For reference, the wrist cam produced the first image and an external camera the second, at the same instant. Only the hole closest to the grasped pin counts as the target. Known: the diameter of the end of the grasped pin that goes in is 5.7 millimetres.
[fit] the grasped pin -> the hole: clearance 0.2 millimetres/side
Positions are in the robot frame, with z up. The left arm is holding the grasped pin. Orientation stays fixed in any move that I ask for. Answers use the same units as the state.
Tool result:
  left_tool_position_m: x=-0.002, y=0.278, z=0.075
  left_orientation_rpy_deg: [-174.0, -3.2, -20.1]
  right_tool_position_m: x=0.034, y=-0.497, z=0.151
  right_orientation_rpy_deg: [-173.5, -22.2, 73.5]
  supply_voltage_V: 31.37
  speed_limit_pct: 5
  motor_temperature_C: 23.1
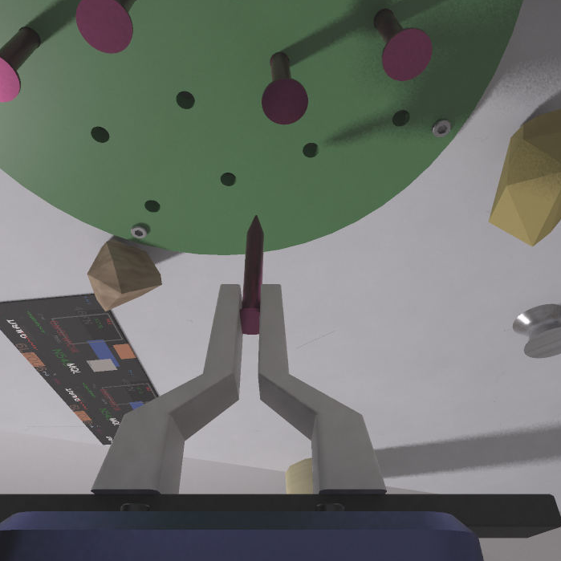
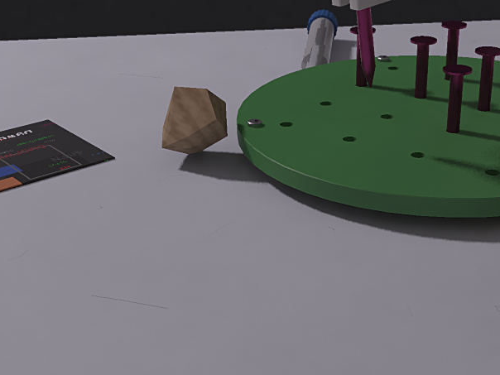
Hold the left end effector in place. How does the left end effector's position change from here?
x=0.000, y=0.000, z=0.000
